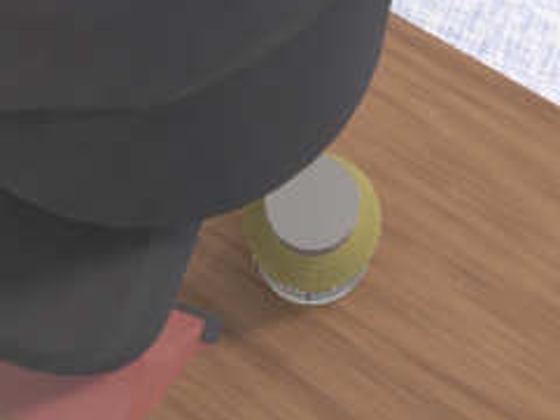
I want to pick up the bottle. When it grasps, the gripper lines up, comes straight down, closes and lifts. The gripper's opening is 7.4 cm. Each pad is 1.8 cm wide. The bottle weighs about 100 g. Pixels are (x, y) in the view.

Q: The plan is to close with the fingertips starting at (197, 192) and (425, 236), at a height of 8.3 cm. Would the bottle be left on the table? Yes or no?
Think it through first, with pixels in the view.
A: Way in: clear.
The fingers overlap it by 2.4 cm from their tips.
Width at the pads: 3.4 cm
Once gripped, the pads press on it about 30° from head-on.
Weight: about 100 g
Center of mass: (312, 231), 0.0 cm horizontally from the middle of where it's gripped
The pads can hold that.
Answer: No
